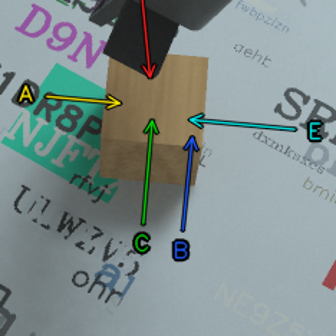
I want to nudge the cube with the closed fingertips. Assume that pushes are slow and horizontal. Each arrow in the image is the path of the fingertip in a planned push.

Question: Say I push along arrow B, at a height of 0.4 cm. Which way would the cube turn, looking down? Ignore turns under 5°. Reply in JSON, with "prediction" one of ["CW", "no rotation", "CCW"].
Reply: {"prediction": "CCW"}
